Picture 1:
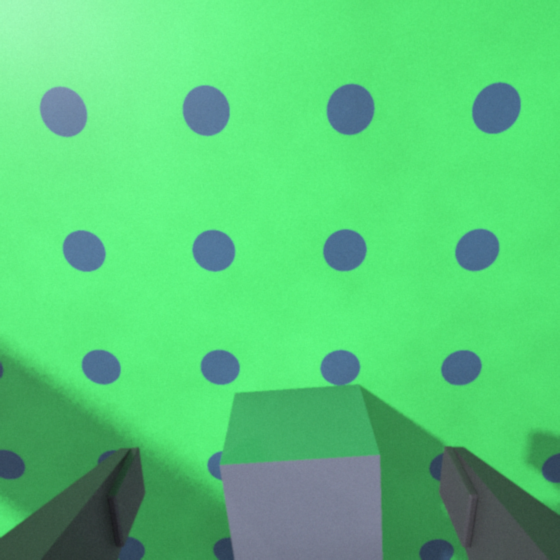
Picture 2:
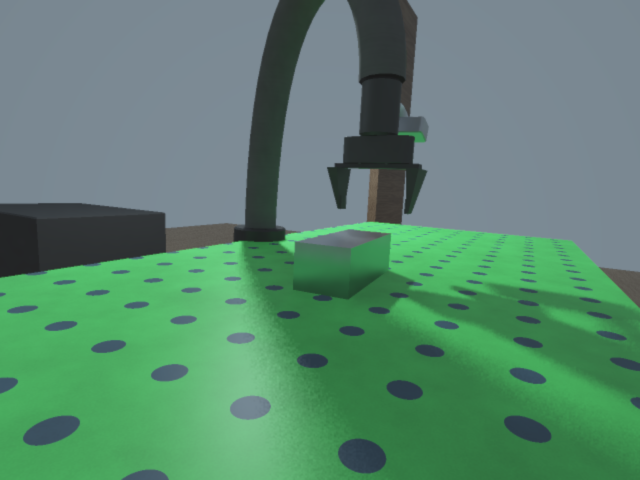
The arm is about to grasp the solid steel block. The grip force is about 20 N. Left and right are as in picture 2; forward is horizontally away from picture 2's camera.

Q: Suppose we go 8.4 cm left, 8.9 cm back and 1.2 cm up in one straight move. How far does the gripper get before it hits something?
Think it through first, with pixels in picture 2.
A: Path of the gripper's tip: (373, 211) to (302, 200)
Height above the table: 6.7 cm to 8.0 cm
Nothing is in the way.
Answer: All the way
